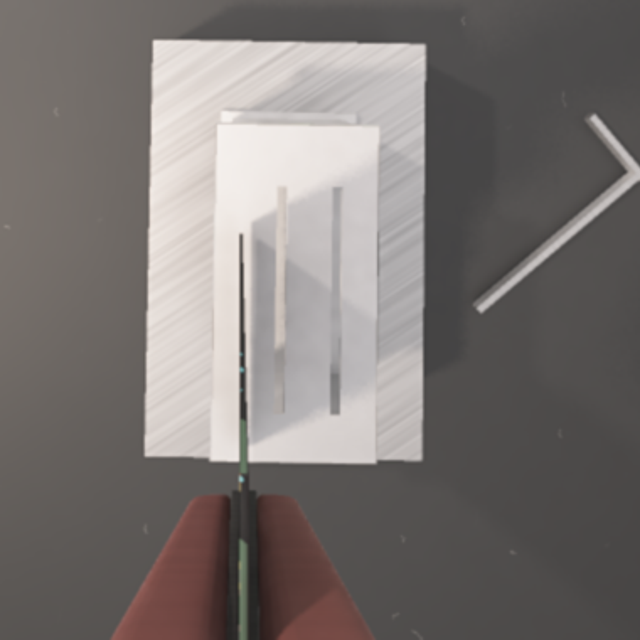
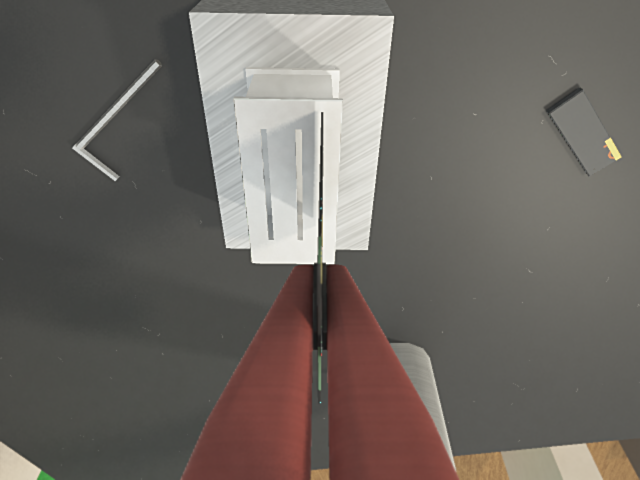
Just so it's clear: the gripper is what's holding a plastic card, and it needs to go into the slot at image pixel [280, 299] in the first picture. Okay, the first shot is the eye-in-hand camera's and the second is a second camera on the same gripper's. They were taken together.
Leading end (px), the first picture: (241, 345)
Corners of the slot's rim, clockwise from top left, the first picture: (277, 185), (287, 186), (284, 414), (273, 414)
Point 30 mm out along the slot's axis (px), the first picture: (289, 356)
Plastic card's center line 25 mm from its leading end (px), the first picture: (241, 404)
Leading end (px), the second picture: (322, 175)
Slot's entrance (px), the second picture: (299, 190)
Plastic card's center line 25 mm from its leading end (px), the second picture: (321, 209)
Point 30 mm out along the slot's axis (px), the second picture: (296, 233)
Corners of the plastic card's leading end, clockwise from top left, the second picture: (321, 115), (323, 115), (322, 226), (320, 226)
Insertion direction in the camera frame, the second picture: [0.00, -0.63, 0.78]
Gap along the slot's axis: 3.8 mm
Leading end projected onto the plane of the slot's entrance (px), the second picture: (322, 170)
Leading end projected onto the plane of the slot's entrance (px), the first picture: (241, 338)

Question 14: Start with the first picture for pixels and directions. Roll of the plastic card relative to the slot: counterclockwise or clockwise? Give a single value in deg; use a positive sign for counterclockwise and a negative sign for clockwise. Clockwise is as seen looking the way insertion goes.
1

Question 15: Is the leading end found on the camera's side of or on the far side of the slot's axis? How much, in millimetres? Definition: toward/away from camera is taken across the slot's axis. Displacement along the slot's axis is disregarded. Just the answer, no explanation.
Far side, 8.9 mm

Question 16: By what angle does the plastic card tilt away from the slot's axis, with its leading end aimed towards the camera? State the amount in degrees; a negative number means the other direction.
1
